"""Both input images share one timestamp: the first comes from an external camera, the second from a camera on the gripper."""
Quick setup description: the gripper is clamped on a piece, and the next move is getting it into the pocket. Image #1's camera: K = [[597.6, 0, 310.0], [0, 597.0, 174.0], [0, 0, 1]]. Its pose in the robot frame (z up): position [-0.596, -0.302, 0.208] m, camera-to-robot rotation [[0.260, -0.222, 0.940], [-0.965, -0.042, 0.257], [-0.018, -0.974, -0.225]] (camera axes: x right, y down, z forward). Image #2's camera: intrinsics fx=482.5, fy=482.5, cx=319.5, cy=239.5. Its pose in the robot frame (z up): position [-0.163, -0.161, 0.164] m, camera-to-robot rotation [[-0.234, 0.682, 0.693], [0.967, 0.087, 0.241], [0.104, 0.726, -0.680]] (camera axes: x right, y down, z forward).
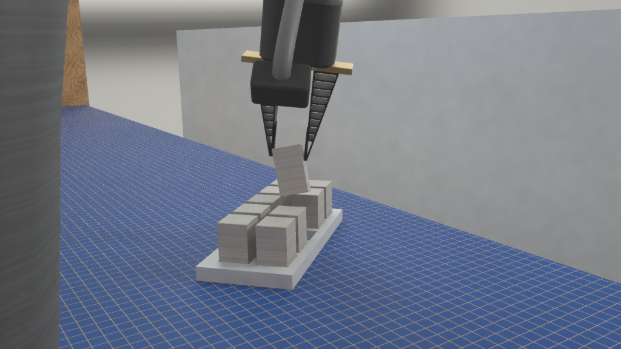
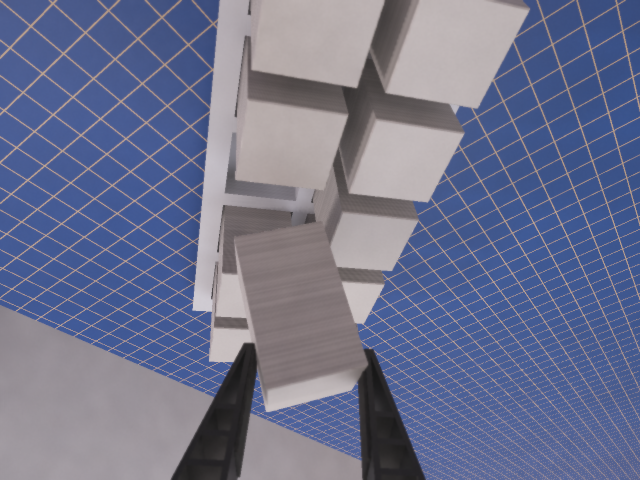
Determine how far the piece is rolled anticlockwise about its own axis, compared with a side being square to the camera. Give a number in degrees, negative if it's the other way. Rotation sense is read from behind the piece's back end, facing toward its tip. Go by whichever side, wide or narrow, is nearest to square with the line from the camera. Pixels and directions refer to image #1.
-8

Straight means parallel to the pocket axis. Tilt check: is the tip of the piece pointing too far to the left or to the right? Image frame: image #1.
right

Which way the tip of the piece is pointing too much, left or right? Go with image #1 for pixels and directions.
It points too much to the right.

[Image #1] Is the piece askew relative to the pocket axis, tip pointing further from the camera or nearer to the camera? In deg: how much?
Nearer, 14 degrees

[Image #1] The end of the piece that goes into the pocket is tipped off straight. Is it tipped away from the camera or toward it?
toward

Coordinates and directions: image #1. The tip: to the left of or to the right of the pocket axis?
Left

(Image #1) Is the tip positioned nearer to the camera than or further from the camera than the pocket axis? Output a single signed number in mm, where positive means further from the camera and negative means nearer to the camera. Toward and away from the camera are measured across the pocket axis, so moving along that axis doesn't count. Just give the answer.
1.1

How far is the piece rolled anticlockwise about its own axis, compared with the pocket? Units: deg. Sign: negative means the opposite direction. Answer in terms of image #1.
10

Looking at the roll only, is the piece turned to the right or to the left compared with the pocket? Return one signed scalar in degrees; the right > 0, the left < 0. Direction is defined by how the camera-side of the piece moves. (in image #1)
10
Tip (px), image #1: x=296, y=194
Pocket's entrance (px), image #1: x=299, y=234
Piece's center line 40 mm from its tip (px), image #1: x=289, y=154
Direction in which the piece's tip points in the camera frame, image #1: [0.18, 0.98, -0.02]
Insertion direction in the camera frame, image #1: [0.02, 0.97, 0.23]
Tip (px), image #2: x=277, y=250
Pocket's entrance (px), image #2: x=266, y=169
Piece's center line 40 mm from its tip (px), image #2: x=307, y=365
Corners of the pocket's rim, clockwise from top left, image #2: x=232, y=132, x=311, y=143, x=295, y=201, x=224, y=193
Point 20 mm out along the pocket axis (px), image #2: x=268, y=203
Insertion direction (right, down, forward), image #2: [-0.10, -0.73, 0.68]
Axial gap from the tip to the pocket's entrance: 42.2 mm
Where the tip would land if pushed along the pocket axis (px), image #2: x=272, y=170
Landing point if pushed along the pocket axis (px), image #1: x=297, y=234
